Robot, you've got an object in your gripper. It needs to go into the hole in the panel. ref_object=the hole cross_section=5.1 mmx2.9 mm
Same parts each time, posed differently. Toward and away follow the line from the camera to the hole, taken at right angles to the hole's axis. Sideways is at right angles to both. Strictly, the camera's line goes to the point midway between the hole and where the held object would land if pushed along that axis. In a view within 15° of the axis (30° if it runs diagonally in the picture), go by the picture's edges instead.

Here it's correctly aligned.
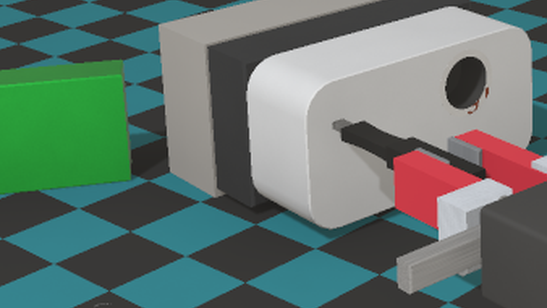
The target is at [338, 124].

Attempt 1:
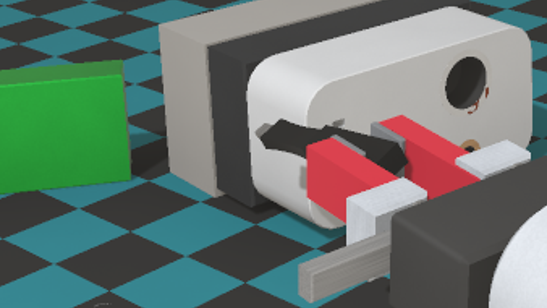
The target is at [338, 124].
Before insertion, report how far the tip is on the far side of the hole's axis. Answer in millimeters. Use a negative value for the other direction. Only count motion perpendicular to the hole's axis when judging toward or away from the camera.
-30

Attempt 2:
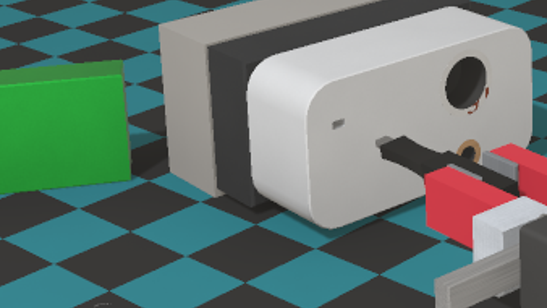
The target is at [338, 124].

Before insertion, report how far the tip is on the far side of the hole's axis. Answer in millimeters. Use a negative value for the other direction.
5

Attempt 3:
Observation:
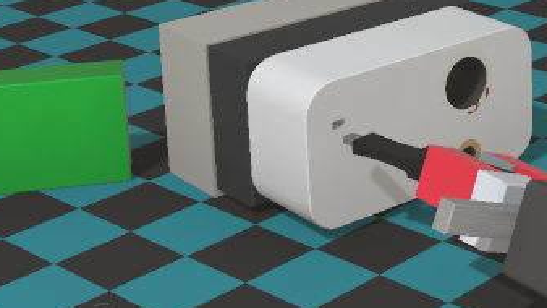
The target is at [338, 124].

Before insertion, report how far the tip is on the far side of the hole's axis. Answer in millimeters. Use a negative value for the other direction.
2

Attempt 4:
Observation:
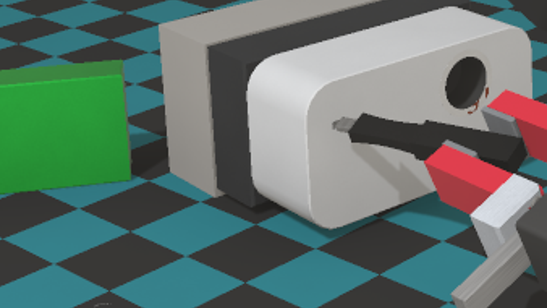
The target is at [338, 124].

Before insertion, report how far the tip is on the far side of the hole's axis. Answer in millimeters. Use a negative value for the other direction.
-2

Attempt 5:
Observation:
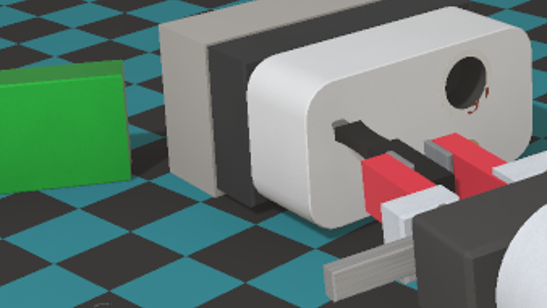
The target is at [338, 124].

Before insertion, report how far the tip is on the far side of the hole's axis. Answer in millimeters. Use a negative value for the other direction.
-2

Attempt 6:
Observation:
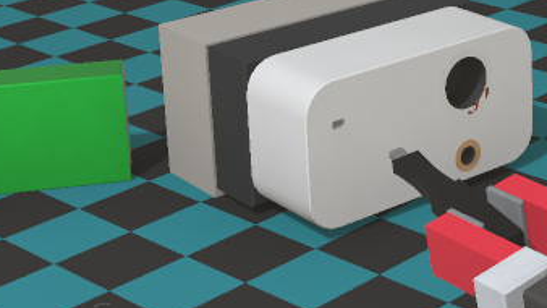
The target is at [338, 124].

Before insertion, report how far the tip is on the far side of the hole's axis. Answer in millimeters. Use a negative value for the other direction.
1

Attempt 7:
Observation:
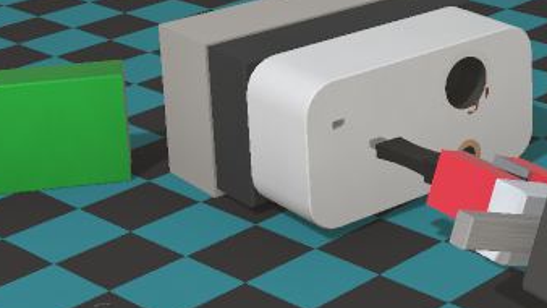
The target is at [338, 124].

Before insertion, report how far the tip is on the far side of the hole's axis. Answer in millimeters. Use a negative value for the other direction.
-3
